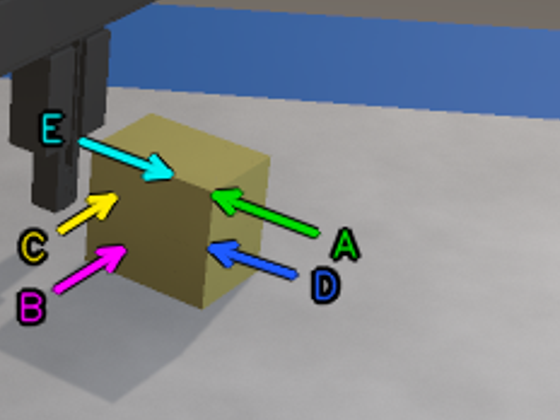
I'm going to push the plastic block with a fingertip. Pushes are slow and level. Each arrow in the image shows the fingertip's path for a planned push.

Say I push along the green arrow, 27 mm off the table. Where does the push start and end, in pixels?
From (315, 233) to (216, 195)

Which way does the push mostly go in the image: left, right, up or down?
left

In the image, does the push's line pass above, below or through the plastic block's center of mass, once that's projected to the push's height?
Above it

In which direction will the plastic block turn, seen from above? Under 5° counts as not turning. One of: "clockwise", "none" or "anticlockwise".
anticlockwise
